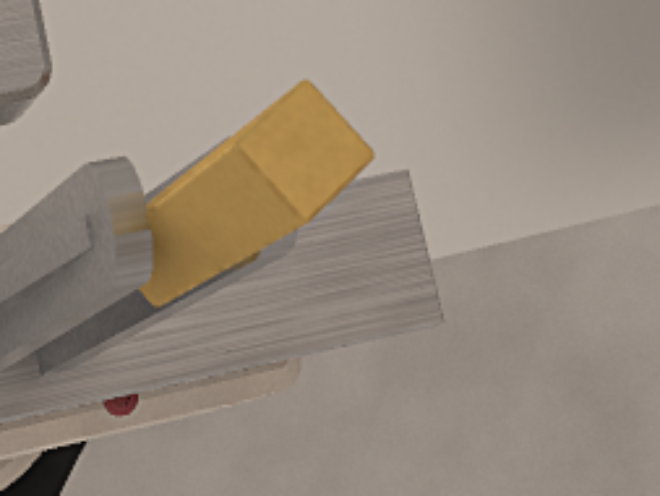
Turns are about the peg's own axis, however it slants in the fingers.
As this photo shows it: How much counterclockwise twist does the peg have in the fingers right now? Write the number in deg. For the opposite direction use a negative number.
30.9

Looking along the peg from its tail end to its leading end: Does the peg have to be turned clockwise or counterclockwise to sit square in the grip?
counterclockwise
